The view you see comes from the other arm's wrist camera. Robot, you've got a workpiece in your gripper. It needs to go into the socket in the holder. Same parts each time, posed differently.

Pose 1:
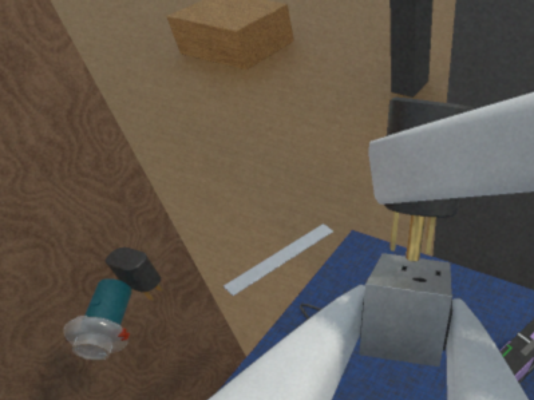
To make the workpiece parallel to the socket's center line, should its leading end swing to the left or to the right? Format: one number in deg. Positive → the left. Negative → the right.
0
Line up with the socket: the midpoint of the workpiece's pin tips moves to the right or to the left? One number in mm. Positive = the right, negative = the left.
4.4
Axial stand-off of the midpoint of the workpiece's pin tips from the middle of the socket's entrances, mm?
7.0 mm

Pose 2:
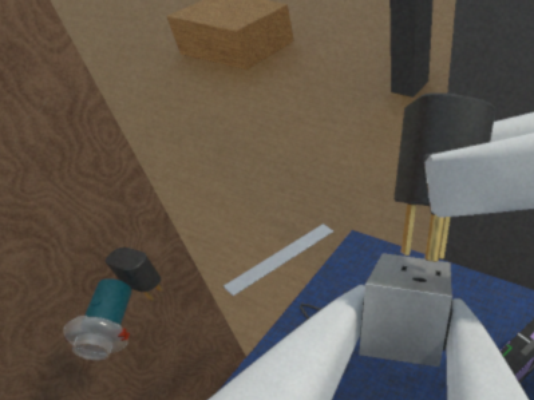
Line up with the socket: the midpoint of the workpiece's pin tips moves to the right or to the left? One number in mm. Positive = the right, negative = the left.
-1.2
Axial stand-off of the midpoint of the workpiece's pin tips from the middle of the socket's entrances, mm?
7.1 mm

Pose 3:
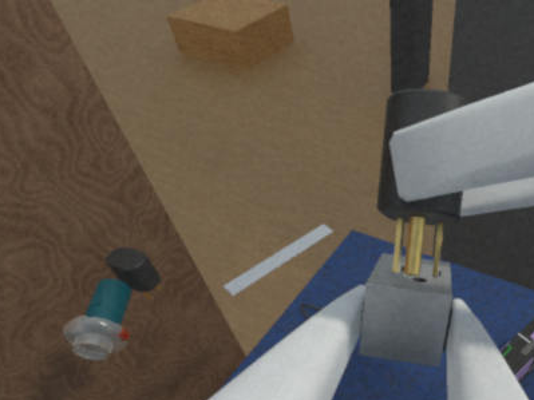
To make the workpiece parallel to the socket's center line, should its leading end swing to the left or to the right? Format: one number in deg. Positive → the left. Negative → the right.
2
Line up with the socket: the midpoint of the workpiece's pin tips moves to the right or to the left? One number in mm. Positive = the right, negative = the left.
2.2
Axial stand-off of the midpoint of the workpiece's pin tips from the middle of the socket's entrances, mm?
5.5 mm
